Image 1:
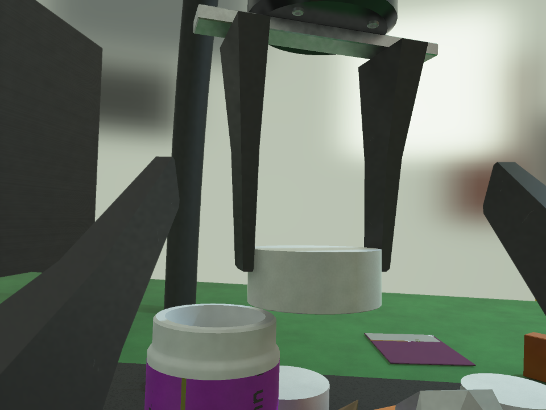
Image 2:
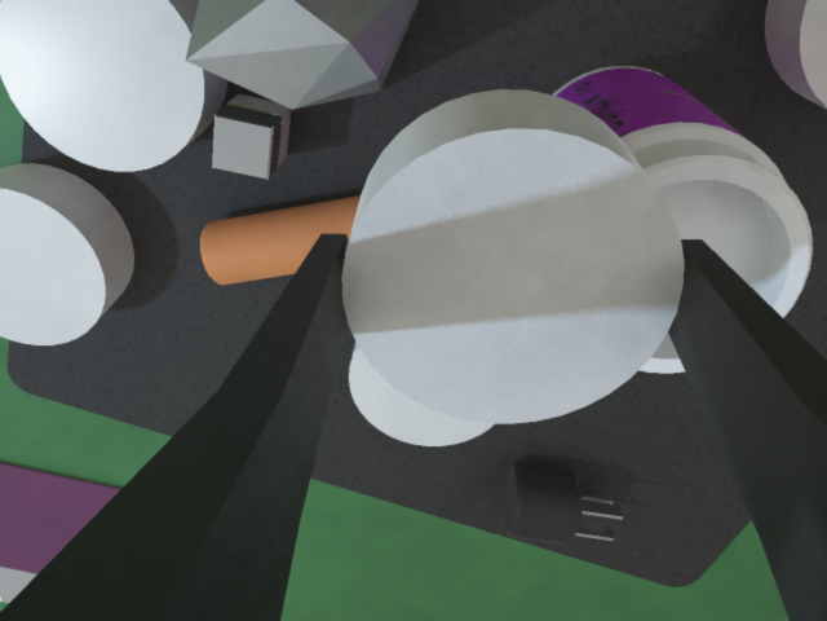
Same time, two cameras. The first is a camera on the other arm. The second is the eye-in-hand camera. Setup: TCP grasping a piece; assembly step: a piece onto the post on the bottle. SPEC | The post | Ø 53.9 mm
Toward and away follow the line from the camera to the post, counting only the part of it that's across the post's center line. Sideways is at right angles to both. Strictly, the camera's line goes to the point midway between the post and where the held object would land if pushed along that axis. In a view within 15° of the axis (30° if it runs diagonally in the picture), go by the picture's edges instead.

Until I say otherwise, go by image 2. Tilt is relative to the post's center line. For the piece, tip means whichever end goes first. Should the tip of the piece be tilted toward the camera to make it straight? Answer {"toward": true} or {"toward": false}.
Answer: {"toward": false}
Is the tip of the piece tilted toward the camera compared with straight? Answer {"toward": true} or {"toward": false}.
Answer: {"toward": true}
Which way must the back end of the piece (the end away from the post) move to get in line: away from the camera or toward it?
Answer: Toward it
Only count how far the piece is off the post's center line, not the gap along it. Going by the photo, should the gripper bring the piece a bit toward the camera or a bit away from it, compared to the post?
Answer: A bit away from the camera, 29 mm.
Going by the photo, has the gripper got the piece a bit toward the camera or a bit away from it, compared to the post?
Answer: A bit toward the camera, 29 mm.
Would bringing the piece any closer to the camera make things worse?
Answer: Yes
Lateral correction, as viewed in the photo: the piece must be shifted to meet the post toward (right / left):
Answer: Right
